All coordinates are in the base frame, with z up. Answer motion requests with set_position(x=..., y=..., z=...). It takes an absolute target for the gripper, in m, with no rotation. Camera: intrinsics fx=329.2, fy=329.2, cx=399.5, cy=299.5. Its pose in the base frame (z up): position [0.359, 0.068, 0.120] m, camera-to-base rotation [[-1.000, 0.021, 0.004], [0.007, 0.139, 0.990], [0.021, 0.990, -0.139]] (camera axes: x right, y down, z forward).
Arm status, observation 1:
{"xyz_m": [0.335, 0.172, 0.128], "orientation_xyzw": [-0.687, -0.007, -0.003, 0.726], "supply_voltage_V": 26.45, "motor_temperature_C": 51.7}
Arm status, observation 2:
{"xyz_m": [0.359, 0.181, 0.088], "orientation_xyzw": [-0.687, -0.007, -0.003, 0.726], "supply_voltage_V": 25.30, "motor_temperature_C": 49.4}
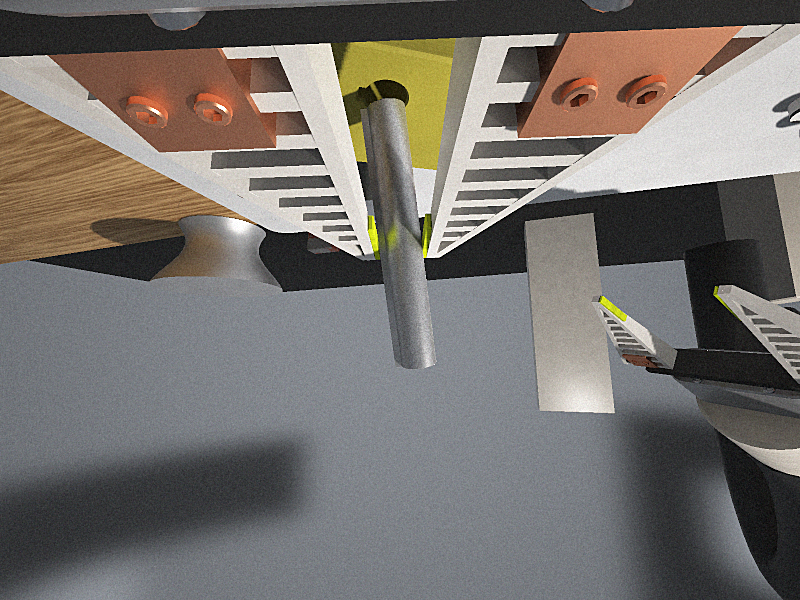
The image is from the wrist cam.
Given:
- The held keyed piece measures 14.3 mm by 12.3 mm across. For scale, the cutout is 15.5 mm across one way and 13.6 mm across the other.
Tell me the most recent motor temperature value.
49.4 C
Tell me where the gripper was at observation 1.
[0.335, 0.172, 0.128]
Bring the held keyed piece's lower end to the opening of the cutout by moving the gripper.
set_position(x=0.359, y=0.181, z=0.085)
